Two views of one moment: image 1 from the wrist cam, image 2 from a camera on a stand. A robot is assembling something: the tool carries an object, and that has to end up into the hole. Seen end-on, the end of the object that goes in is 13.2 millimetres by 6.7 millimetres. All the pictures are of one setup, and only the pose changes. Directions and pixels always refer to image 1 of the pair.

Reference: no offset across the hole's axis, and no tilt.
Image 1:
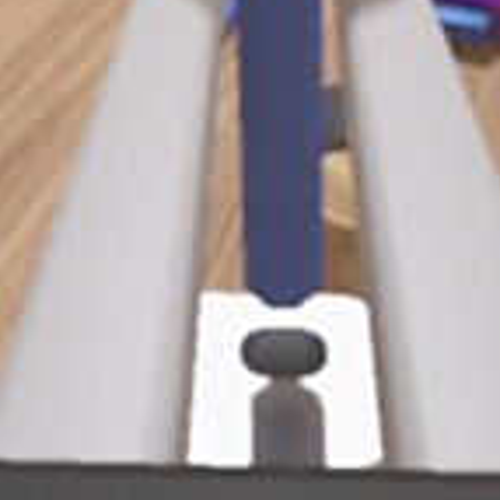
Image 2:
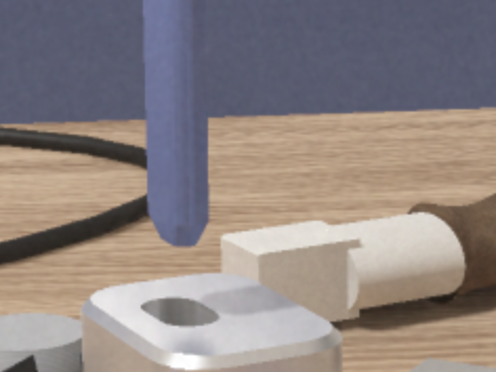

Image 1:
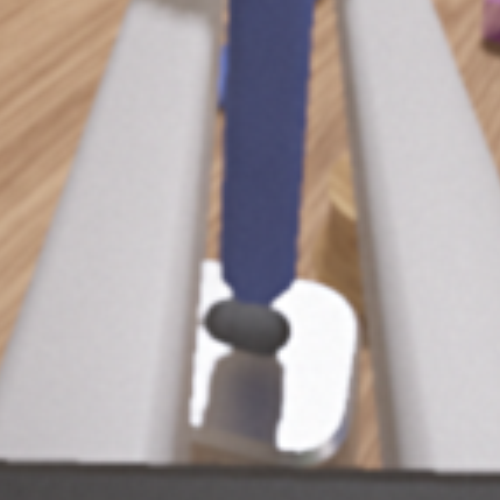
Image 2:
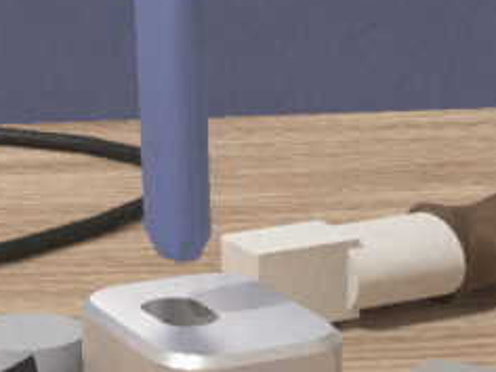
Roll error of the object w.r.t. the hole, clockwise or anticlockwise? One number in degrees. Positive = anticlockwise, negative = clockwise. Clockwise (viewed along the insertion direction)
10
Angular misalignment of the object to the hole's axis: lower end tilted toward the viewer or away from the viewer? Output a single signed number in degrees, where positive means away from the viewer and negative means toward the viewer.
1
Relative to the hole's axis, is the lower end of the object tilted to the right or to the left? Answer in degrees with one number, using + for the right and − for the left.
-2

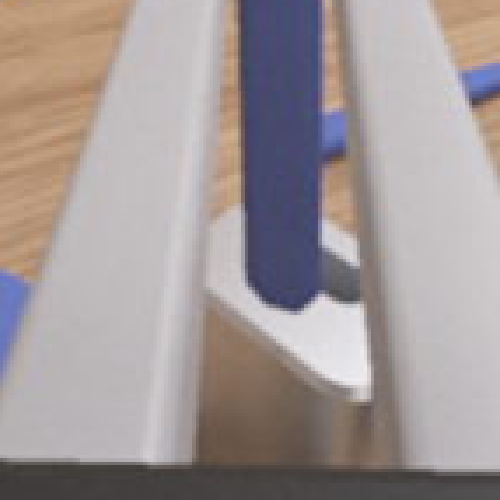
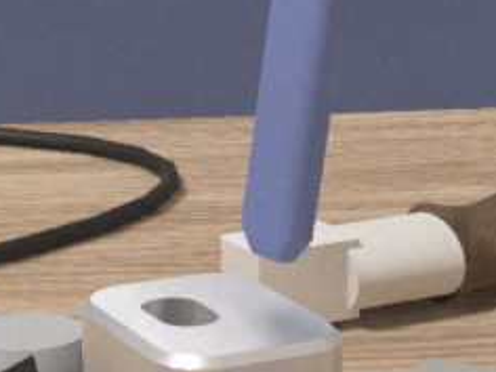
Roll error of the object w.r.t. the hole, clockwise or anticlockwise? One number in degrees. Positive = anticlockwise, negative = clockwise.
20
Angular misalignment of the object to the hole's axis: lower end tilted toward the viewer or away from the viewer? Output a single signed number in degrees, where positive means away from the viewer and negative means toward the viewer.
6
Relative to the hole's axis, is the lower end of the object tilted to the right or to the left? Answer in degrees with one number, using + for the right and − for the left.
6

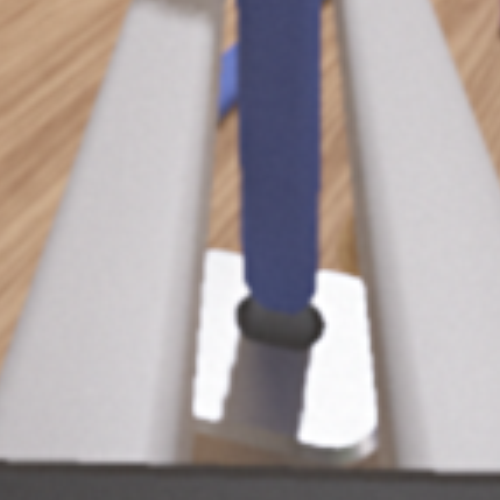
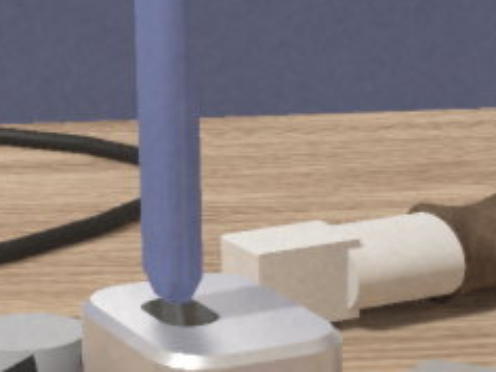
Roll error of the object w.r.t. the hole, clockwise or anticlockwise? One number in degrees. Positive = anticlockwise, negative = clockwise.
0
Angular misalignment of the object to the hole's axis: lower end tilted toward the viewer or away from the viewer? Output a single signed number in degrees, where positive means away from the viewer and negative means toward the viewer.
0
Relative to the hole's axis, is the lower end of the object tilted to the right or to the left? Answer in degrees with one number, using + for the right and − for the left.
0

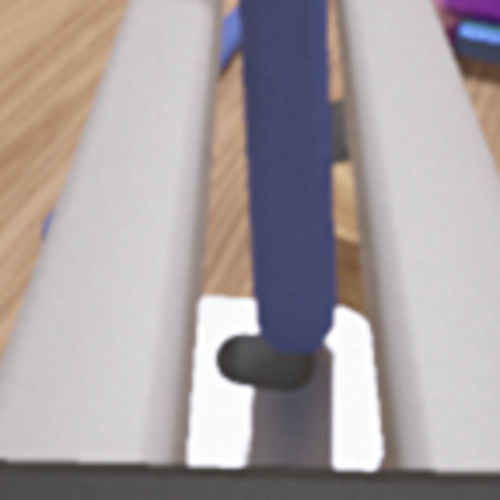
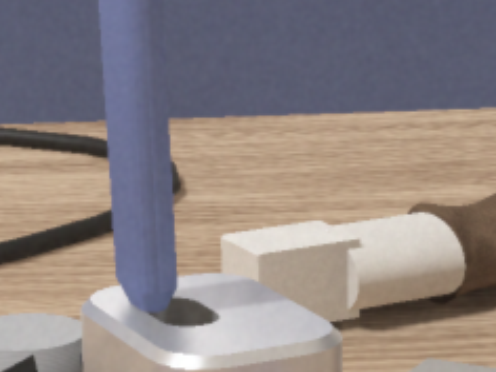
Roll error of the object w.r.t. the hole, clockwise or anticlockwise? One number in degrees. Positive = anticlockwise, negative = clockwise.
3
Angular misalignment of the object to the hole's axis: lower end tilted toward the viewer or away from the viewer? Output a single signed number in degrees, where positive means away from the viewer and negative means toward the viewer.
-3
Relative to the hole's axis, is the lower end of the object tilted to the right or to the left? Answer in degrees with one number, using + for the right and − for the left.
2

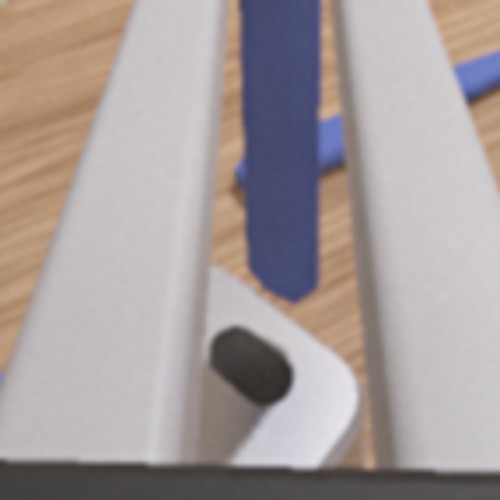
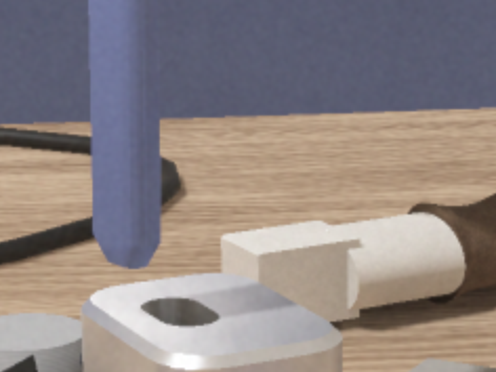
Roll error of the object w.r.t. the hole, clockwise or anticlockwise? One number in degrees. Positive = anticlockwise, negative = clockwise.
11
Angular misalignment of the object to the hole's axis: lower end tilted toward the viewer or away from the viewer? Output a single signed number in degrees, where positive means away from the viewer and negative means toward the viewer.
1
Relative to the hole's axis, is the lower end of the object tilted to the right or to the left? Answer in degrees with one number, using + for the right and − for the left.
0
